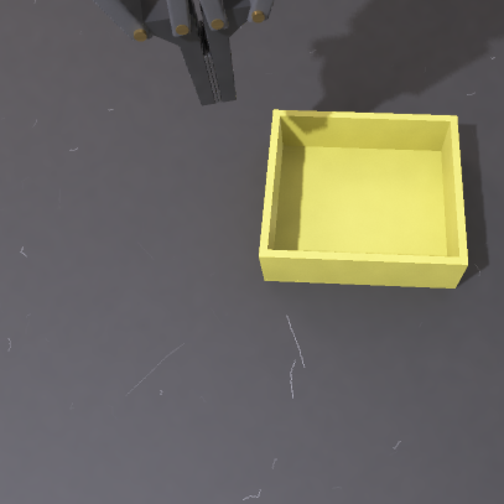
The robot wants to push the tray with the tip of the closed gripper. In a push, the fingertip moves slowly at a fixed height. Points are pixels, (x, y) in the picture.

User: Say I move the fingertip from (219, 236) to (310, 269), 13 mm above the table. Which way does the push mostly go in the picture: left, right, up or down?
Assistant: right

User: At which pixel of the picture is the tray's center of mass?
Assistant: (361, 201)

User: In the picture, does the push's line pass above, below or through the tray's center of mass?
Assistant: Below it

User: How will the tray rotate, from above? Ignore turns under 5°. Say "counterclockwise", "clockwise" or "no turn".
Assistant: counterclockwise
